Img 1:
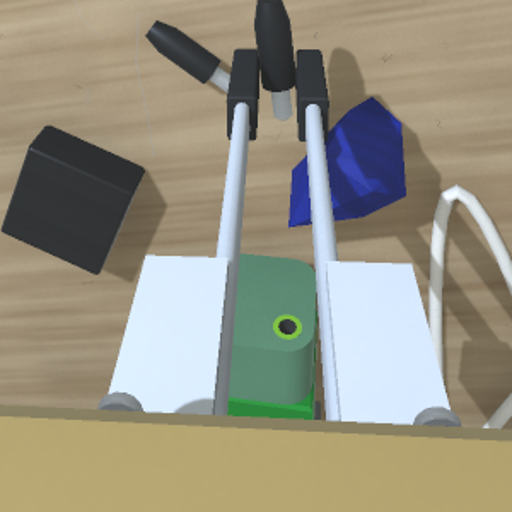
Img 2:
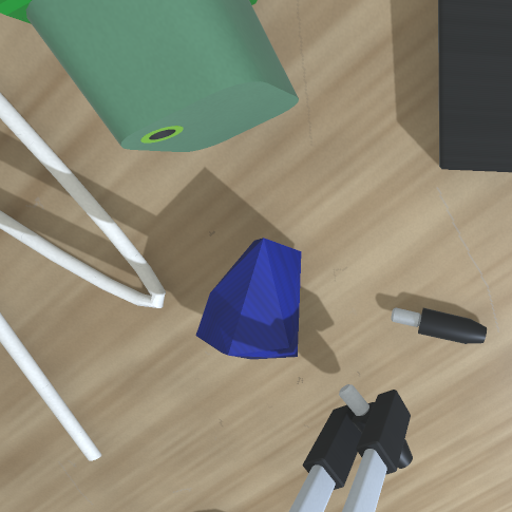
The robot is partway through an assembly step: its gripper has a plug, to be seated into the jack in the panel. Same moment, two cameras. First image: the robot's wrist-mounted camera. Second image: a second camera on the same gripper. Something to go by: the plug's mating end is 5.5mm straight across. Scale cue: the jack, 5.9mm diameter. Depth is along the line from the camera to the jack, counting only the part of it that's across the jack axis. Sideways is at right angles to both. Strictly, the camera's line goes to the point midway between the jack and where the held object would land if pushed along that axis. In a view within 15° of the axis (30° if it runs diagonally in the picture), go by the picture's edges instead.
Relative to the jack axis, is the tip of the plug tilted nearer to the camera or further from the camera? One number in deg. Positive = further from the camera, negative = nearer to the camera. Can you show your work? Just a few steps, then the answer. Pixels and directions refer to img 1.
If it were straight, the plug would be seen about 59° from end-on
It's seen about 59° from end-on
Its tail end leans 59 - 59 = 0°
Answer: 0
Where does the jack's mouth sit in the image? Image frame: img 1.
(287, 326)
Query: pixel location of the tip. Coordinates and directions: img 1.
(283, 117)
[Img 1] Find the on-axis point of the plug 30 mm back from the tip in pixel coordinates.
(271, 22)
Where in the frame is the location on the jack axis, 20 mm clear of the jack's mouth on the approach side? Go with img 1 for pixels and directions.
(288, 277)
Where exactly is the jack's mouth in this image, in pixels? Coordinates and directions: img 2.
(162, 134)
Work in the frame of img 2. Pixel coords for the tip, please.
(344, 388)
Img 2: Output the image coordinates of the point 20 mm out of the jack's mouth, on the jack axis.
(220, 220)
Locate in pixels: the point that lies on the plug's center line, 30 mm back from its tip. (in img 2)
(395, 449)
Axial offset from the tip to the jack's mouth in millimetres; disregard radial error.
76.5 mm
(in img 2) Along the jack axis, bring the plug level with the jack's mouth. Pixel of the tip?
(175, 131)
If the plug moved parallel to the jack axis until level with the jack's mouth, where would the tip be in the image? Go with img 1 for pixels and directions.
(282, 320)
